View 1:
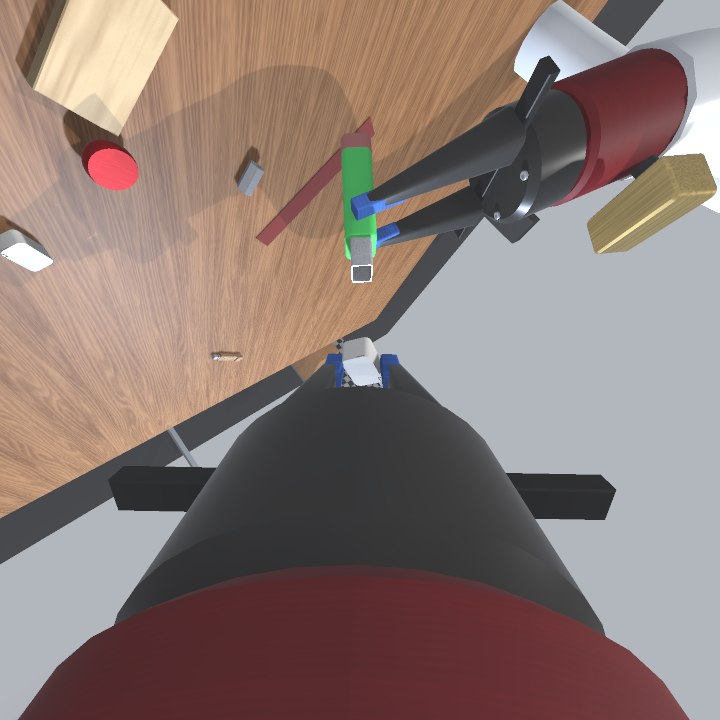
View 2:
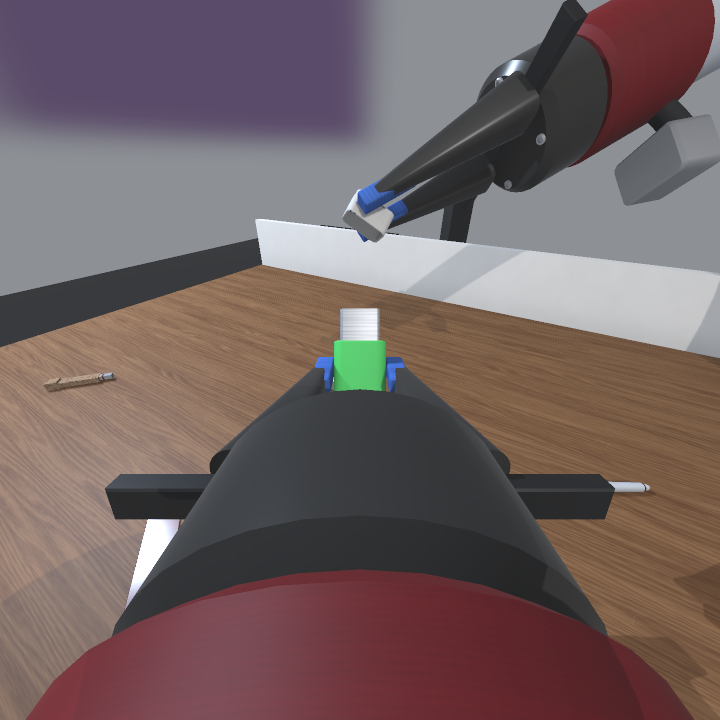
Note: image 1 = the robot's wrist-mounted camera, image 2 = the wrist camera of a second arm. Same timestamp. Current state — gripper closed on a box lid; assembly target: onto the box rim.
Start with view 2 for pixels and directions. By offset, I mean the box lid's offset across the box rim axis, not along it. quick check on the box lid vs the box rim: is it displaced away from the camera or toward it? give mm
away from the camera, 1.8 mm
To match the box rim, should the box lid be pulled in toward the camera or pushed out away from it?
Pulled in
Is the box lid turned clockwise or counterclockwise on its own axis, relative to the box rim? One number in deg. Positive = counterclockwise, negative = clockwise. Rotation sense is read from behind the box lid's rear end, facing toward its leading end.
21
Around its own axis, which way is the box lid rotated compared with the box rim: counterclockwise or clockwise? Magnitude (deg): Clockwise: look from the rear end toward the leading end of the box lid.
counterclockwise, 21°
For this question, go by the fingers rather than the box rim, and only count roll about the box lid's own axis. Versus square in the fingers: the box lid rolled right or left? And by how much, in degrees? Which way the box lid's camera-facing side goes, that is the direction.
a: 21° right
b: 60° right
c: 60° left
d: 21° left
a
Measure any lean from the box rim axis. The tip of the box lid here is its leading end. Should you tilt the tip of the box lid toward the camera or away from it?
away
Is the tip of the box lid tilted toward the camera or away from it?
toward
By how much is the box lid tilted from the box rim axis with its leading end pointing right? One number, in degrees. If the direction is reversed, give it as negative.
-26
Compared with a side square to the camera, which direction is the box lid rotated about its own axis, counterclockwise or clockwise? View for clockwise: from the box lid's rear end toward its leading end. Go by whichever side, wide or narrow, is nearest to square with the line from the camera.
counterclockwise
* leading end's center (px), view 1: [362, 352]
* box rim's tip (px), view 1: [361, 274]
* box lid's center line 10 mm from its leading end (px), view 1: [362, 367]
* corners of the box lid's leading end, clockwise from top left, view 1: [341, 342], [368, 335], [382, 362], [357, 368]
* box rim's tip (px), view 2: [359, 311]
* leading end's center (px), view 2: [362, 227]
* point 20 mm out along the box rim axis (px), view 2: [359, 275]
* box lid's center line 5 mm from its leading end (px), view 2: [366, 219]
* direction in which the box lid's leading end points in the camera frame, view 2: [-0.44, 0.89, -0.11]
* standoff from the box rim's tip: 47.9 mm
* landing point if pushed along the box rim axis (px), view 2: [362, 311]
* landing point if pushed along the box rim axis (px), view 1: [358, 273]
